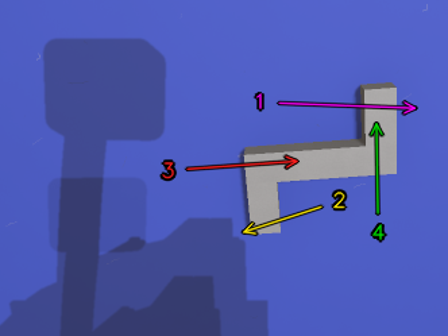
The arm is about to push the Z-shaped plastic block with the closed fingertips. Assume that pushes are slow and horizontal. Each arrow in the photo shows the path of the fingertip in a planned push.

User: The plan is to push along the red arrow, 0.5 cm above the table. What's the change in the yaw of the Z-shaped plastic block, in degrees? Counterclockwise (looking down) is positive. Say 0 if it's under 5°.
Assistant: 0
